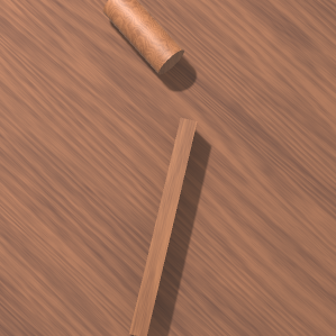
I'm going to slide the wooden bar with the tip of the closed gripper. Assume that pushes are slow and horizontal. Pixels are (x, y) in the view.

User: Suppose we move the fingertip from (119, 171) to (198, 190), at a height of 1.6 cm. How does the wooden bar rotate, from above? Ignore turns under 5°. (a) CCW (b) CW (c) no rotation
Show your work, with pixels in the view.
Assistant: In the view, it goes mostly right.
The center of mass is at (163, 227).
The push's line passes above the center of mass.
Pushing right, above the center of mass, turns it clockwise.
Answer: b
